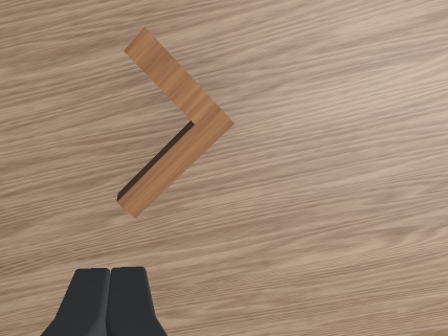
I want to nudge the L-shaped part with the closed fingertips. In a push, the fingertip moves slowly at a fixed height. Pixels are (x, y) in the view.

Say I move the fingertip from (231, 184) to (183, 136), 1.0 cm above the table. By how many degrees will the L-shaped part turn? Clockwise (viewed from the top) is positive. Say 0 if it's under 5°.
0
